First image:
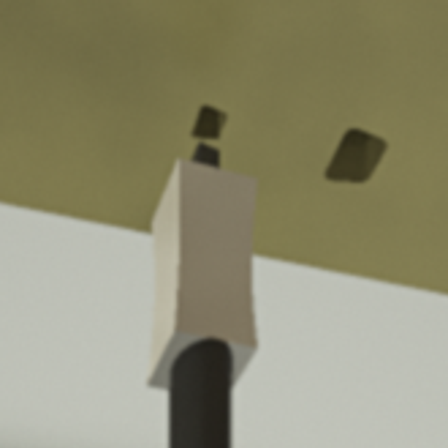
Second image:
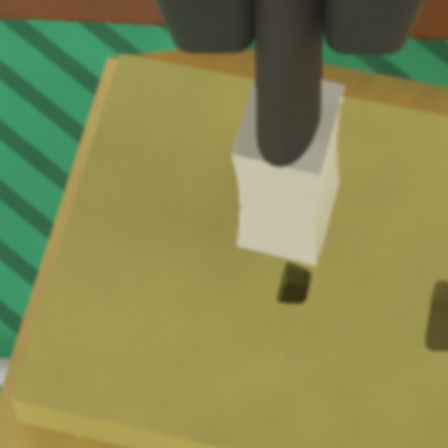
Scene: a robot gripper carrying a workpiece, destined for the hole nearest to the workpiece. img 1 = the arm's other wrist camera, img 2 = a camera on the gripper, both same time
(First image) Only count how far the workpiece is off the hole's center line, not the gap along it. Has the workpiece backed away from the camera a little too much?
No
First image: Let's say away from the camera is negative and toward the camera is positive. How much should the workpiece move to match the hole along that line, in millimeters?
-2.3 mm
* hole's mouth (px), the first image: (209, 123)
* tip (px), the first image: (204, 158)
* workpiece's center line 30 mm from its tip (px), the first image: (199, 423)
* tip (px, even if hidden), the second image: (288, 236)
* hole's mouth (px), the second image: (294, 284)
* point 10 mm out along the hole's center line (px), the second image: (295, 243)
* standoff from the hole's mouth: 6.6 mm
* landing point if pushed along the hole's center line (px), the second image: (288, 263)
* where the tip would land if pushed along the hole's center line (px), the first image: (204, 106)
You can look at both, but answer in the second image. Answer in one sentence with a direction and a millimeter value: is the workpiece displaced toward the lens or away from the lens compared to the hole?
It is displaced 2.3 mm away from the lens.
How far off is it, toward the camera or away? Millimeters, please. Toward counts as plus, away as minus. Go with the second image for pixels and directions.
-2.3 mm
